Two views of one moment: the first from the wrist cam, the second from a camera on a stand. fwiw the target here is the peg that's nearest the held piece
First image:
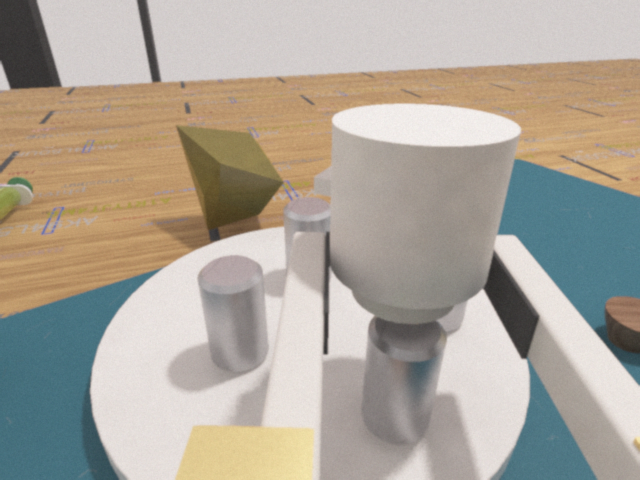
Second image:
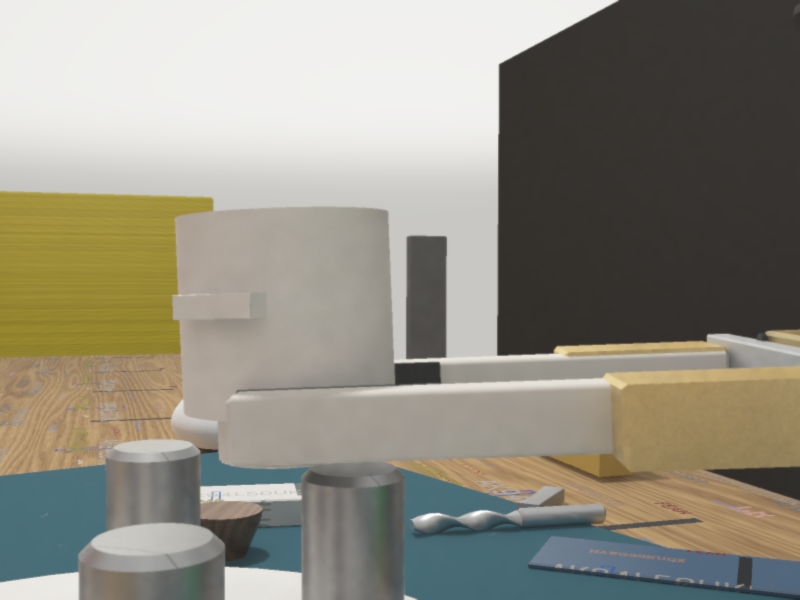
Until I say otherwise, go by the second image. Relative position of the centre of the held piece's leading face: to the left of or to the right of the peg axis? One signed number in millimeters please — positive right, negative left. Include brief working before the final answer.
Lower end at (293, 454), peg at (353, 467)
Gap along the axis ≈ 3.0 mm
Pushed straight on, it lands at (293, 467)
Its miss has a component of 59.9 px left
Scale that way ≈ 4.31 px/mm
Offset = 59.9 / 4.31 = 13.9 mm
Answer: -13.9
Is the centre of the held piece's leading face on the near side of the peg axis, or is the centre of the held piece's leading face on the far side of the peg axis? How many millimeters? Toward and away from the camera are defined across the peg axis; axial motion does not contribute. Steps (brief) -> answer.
The second image: lower end at (293, 454), peg at (353, 467)
The first image: lower end at (402, 291), peg at (407, 327)
Let g be the gap along the axis, d the offset away from the second image's camera, and s the offset to the right in the second image
s ≈ -13.9 mm
In the second image it looks 3.2 mm out along the axis: 0.98 g + 0.2 d + 0.01 s = 3.2
In the first image it looks -3.3 mm across the axis (right is positive): 0.94 d + 0.35 s = -3.3
Solving: g = 3.1 mm, d = 1.7 mm
Answer: Far side, 1.7 mm
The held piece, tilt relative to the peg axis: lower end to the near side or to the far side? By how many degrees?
0 degrees
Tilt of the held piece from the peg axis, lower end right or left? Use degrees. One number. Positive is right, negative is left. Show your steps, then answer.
Lower end at (293, 454)
50 mm back along its center line: (284, 239)
If it were straight, that would be at (293, 239)
The difference has a component of 9.2 px left
At about 4.34 px/mm, that's 9.2 / 4.34 = 2.1 mm
Its top leans asin(2.1 / 50) = 2° that way, so its lower end points right
Answer: 2
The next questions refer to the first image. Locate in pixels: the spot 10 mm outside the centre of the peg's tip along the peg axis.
(411, 301)
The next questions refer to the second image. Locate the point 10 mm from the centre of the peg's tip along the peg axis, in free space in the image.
(353, 424)
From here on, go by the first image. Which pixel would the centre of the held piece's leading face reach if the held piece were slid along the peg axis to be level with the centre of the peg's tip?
(401, 298)
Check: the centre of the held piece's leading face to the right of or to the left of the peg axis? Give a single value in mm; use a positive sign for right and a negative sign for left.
-3.1
